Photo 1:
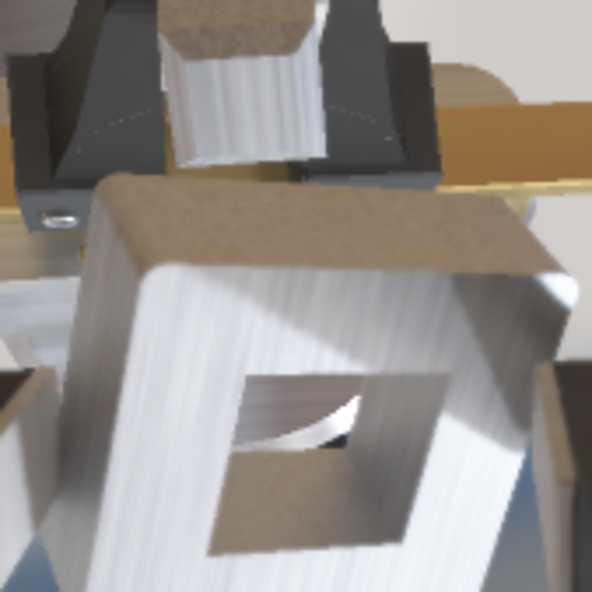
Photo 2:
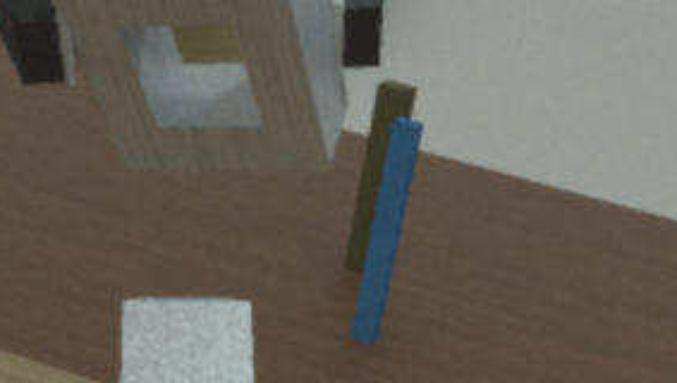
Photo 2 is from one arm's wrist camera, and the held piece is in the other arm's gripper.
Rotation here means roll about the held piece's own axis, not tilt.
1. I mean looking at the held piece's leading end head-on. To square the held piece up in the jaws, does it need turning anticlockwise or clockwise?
clockwise

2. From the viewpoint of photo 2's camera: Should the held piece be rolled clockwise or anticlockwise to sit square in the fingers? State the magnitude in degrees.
16.5 degrees clockwise

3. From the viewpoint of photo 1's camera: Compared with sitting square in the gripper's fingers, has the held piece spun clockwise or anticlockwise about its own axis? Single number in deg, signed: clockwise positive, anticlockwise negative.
16.5

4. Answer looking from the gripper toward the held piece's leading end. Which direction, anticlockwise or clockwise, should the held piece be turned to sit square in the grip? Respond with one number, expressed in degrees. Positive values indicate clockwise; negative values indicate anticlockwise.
-16.5
